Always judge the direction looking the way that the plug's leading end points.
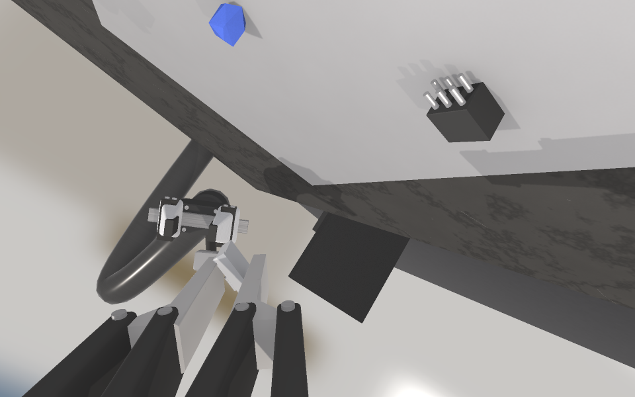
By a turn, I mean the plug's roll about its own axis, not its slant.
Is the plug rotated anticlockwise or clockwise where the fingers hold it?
anticlockwise
